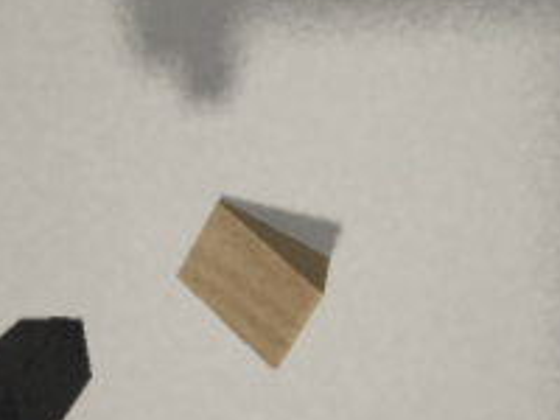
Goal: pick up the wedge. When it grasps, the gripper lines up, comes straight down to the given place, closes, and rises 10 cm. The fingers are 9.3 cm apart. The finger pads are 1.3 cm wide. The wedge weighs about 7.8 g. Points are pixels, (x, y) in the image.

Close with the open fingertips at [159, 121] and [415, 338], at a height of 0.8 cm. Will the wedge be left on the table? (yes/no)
yes
